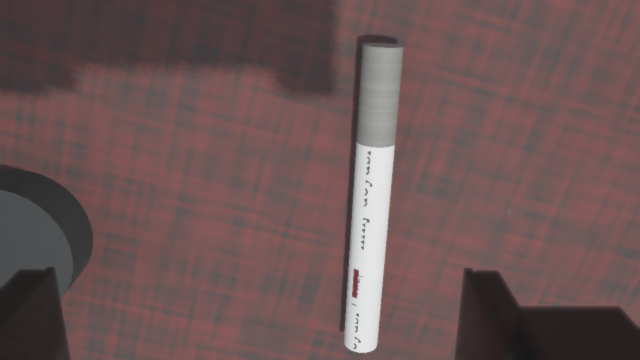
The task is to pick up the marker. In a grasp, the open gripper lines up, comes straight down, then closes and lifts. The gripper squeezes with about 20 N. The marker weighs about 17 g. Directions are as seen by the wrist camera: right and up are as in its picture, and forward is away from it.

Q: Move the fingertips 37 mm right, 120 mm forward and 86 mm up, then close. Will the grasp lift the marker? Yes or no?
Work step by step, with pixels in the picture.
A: Open fingertips: (292, 29) and (477, 30)
Their height above the table: 4 mm
Way in: clear.
The fingers overlap it by 12 mm from their tips.
Width at the pads: 16 mm
Once gripped, the pads press on it head-on.
Weight: about 17 g
Center of mass: (370, 207), 68 mm horizontally from the middle of where it's gripped
The pads can hold that.
Answer: Yes
